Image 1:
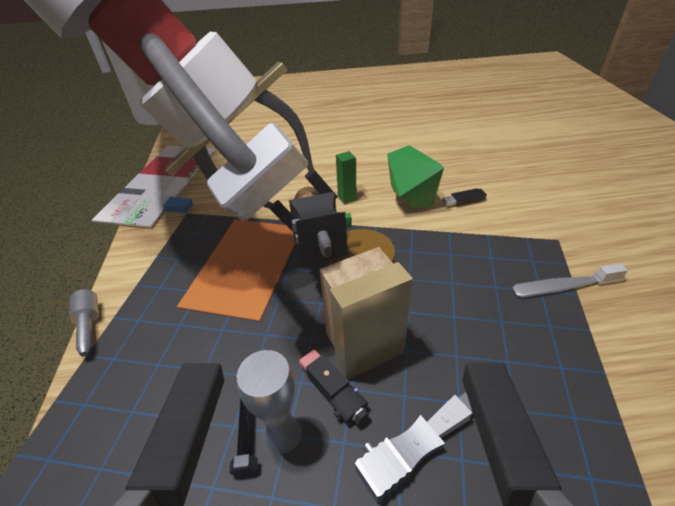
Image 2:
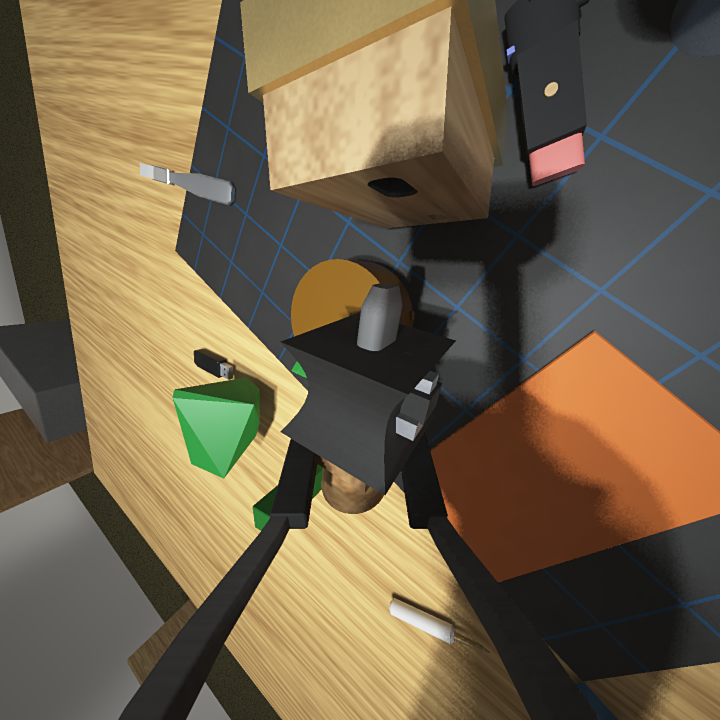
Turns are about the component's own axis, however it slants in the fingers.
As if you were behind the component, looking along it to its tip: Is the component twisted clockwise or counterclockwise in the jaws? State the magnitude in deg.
Counterclockwise, 31.6°
